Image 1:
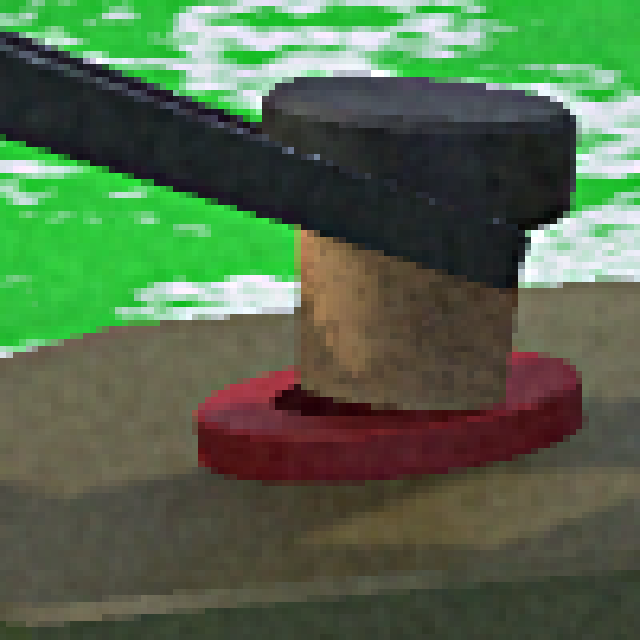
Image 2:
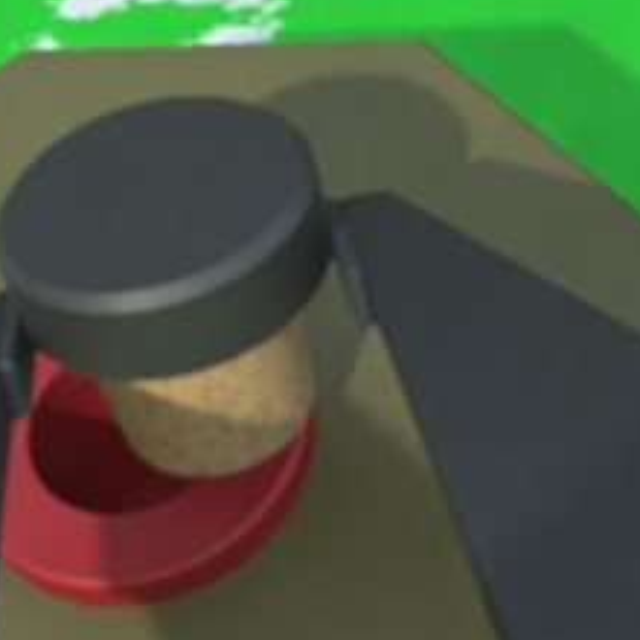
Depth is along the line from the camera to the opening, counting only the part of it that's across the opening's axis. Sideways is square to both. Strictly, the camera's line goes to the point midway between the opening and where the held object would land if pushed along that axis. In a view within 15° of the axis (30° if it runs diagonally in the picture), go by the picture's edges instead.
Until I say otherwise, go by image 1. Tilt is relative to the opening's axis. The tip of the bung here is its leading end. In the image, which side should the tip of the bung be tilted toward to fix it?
Right
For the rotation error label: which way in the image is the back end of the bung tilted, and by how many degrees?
Right, 10°
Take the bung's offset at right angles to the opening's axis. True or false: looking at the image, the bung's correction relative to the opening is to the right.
False
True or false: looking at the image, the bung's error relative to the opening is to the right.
True
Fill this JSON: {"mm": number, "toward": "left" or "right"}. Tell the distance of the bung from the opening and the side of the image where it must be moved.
{"mm": 1.1, "toward": "left"}
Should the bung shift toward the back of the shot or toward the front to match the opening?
Toward the back
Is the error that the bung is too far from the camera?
No
